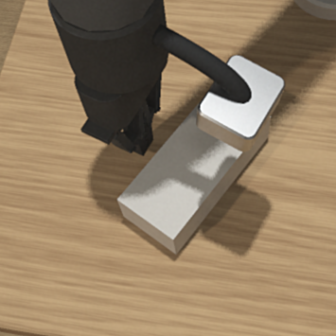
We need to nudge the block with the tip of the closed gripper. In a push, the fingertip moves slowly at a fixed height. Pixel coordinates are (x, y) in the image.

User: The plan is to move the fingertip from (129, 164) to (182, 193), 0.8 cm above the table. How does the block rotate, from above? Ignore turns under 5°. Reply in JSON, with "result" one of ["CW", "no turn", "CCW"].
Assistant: {"result": "CCW"}
